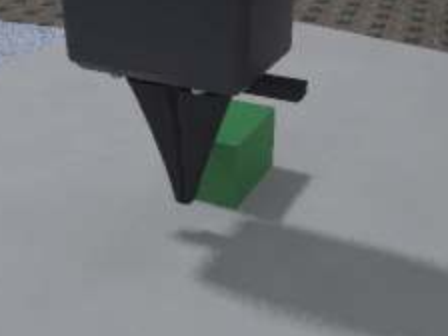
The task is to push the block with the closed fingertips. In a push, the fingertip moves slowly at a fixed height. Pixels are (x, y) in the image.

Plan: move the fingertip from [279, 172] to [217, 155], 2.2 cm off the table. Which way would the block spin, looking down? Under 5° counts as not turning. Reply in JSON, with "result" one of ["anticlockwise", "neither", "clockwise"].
{"result": "clockwise"}
